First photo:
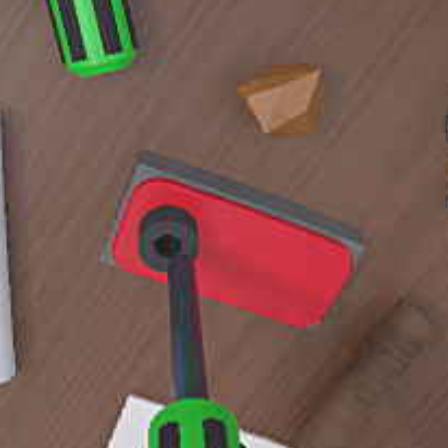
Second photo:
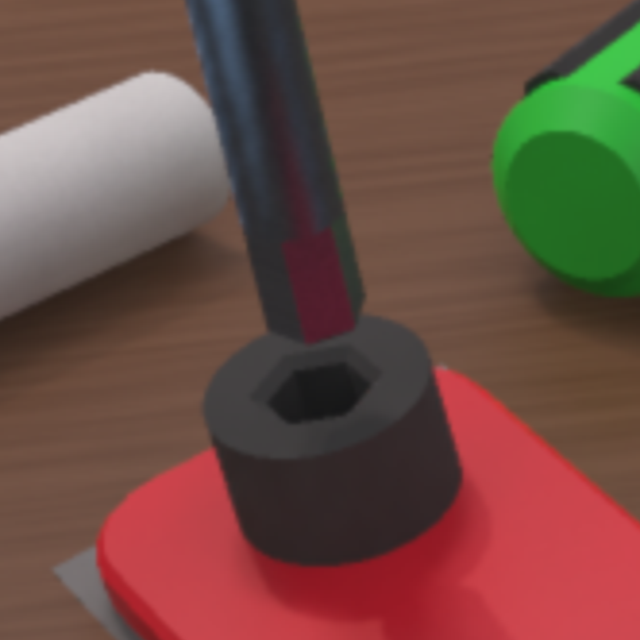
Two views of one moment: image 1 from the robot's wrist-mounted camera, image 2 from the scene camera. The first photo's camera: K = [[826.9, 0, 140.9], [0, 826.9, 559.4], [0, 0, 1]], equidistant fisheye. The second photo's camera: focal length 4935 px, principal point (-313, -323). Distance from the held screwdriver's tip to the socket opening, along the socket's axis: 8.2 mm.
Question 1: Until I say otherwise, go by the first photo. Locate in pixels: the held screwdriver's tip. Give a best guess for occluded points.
(180, 264)

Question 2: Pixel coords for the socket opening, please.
(168, 247)

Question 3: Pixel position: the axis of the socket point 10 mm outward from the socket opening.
(167, 264)

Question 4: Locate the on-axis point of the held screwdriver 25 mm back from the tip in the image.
(184, 310)

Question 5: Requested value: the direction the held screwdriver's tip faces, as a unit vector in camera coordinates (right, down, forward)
[0.00, -0.76, 0.64]

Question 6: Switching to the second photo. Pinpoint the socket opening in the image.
(316, 384)

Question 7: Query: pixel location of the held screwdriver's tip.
(318, 318)

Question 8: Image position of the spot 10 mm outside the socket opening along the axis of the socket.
(284, 281)

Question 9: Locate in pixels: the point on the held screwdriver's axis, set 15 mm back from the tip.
(278, 156)

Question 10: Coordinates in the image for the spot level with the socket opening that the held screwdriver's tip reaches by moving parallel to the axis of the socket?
(343, 404)

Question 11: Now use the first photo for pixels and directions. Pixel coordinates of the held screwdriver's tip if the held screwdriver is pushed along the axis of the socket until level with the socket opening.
(180, 250)

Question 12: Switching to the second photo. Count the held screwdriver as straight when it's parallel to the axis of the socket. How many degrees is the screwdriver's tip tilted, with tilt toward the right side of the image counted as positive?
-3°

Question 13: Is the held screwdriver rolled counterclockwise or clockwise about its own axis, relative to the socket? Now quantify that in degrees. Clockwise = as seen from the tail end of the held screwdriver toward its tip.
19° counterclockwise

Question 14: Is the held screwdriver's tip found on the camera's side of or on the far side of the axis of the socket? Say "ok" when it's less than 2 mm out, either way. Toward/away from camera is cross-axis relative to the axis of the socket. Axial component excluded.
camera's side
